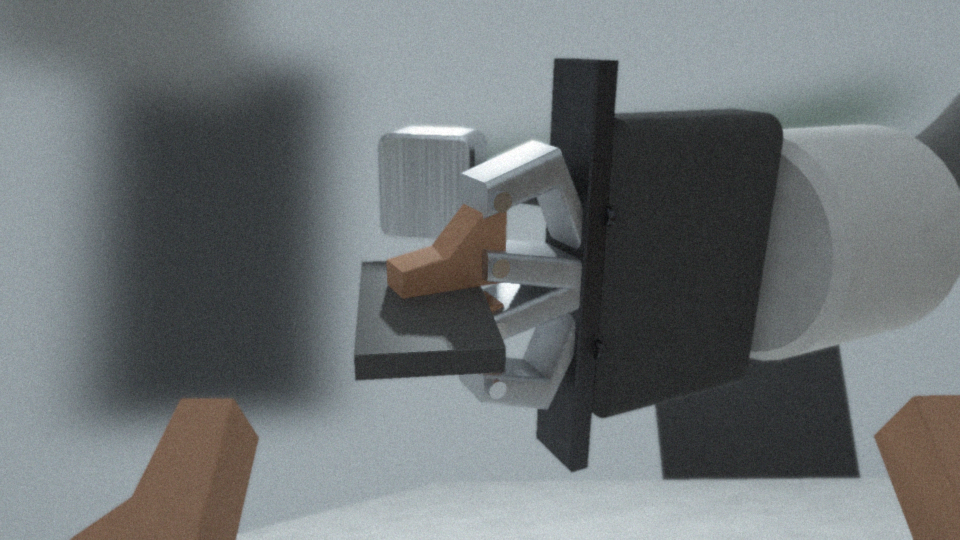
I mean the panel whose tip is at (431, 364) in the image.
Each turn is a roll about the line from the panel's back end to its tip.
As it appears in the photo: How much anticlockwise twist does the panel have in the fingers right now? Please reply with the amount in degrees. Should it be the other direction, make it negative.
0
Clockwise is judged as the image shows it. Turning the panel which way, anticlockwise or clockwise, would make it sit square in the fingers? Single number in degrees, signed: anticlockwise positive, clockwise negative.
0
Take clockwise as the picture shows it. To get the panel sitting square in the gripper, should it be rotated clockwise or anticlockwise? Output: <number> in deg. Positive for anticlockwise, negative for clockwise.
0
